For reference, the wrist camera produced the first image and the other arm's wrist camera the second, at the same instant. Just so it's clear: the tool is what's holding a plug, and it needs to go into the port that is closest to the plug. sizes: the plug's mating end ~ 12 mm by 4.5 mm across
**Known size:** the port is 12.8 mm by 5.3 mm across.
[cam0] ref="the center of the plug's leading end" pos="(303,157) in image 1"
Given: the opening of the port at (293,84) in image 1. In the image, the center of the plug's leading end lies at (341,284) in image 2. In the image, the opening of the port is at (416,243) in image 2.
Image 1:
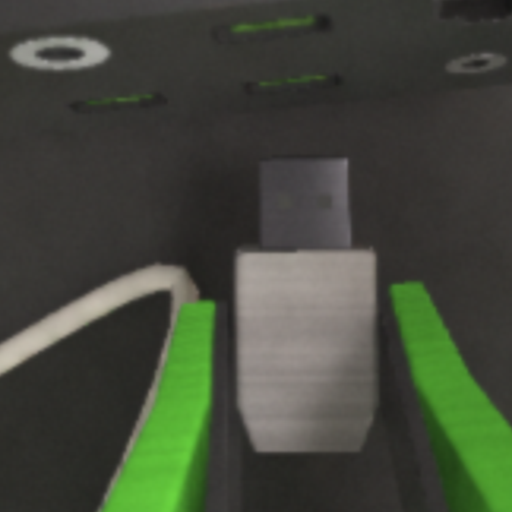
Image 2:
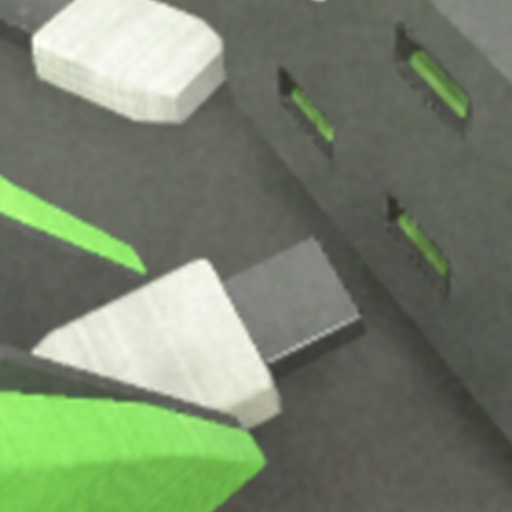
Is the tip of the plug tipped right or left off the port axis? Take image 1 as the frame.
Right

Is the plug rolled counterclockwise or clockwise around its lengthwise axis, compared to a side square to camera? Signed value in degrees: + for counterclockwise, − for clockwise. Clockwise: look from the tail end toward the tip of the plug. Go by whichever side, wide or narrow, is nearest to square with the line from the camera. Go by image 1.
-1

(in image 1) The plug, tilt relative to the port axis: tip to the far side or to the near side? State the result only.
Near side

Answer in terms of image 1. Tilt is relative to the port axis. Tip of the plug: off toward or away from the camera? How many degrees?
Toward, 14°

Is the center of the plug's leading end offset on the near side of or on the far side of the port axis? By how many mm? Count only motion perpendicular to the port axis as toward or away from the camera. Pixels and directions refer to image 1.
Far side, 0.8 mm

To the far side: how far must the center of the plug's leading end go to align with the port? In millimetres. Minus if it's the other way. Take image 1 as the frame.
-0.8
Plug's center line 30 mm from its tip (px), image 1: (306,387)
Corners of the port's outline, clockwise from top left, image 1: (245,84), (337,73), (340,84), (251,93)
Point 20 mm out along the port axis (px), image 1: (306,230)
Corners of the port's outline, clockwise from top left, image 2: (388,192), (449,264), (445,295), (386,224)
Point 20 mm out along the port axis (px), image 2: (262,309)
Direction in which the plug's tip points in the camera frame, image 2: [0.88, -0.45, 0.13]
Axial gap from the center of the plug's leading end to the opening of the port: 10.2 mm
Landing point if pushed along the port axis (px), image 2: (418,251)
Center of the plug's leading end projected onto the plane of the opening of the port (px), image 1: (297,85)
